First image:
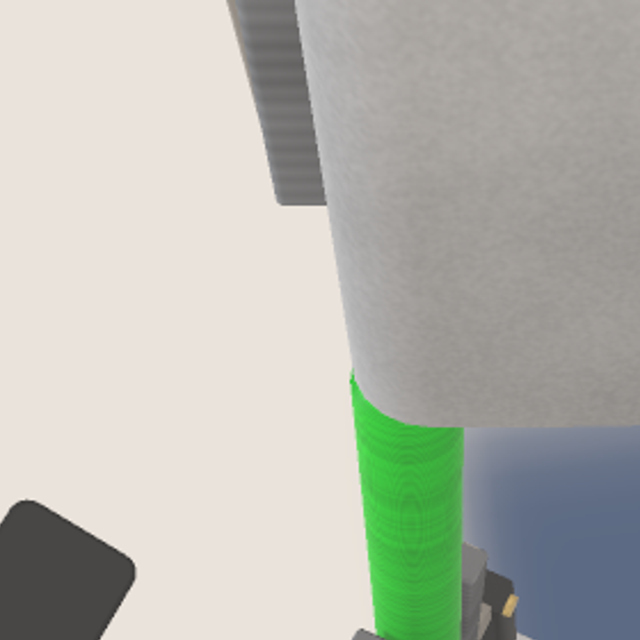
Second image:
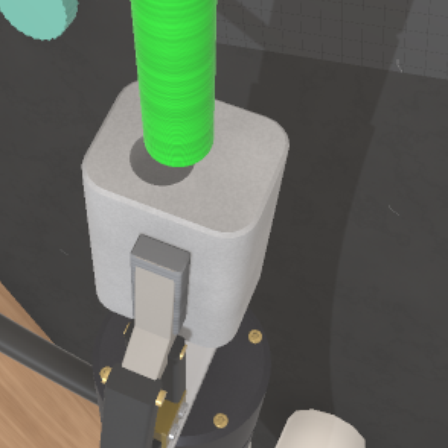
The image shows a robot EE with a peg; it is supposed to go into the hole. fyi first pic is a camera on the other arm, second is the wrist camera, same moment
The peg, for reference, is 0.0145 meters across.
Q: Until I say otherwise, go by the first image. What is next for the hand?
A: Move the peg 10 mm to the right and 9 mm toward the viewer. Then slide it straight in.
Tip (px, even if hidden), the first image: (407, 374)
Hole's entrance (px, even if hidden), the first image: (492, 291)
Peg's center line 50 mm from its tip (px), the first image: (415, 567)
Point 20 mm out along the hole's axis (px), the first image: (493, 396)
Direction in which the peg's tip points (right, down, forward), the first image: [0.03, -0.45, -0.89]
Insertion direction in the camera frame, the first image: [0.00, -0.42, -0.91]
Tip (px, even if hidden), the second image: (178, 140)
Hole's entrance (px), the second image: (162, 157)
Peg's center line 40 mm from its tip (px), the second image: (174, 12)
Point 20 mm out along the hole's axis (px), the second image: (163, 108)
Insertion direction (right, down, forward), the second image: [0.00, 0.48, 0.88]
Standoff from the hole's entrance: 27 mm
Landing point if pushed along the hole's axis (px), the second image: (176, 205)
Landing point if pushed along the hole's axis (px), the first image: (393, 230)
